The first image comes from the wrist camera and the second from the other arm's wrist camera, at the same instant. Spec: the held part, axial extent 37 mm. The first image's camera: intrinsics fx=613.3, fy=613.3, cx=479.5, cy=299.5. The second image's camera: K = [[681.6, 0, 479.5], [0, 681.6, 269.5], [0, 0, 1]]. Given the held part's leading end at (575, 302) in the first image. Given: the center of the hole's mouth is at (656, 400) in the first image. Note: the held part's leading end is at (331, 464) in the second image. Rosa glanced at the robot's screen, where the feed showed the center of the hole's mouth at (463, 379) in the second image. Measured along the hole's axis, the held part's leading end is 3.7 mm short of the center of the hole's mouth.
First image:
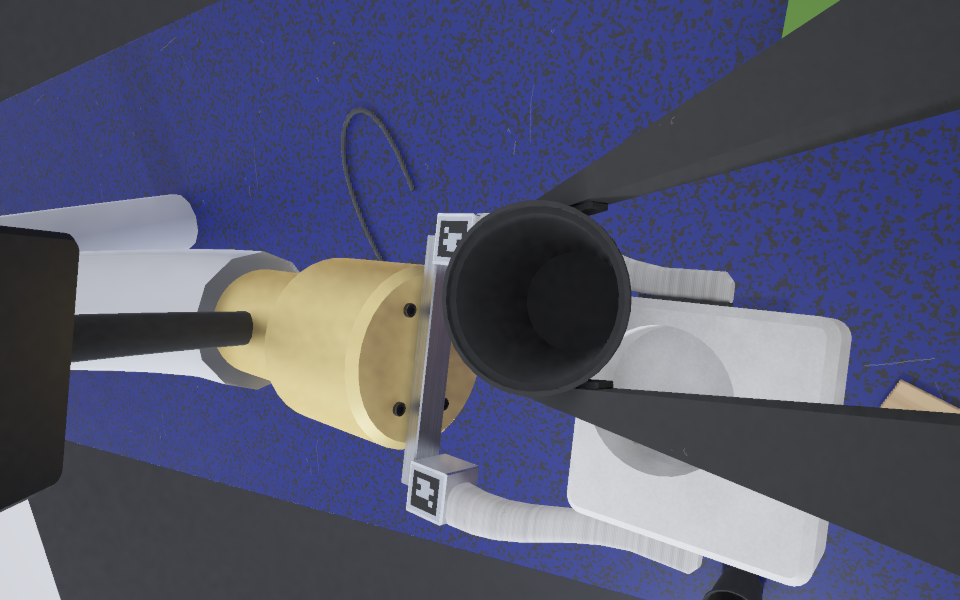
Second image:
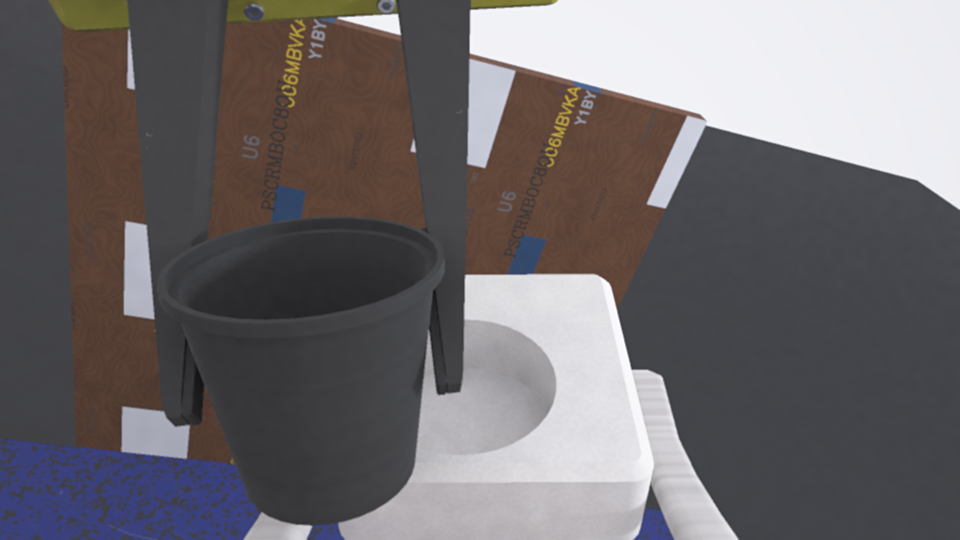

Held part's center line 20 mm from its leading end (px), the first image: (553, 300)
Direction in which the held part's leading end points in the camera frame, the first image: [0.39, 0.03, 0.92]
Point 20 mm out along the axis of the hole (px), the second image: (460, 301)
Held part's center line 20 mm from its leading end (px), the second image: (319, 361)
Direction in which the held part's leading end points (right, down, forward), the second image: [0.02, 0.92, 0.39]
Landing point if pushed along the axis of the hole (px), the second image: (334, 478)
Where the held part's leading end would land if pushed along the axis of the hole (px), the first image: (581, 302)
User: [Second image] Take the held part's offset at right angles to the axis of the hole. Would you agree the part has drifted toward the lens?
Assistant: Yes
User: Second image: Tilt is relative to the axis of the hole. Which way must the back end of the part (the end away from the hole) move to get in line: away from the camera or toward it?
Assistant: Toward it
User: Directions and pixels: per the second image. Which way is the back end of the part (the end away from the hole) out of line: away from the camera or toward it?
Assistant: Away from the camera
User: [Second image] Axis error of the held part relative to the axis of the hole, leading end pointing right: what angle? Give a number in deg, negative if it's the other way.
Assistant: -2.2
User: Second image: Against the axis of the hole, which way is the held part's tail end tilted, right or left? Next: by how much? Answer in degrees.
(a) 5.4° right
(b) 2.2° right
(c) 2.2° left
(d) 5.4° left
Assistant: b
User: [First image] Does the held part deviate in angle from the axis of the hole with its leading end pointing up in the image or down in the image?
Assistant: Up
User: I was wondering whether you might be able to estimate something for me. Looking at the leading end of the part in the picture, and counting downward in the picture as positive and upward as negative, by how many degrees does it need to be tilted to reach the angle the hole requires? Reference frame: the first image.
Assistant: +2.3°
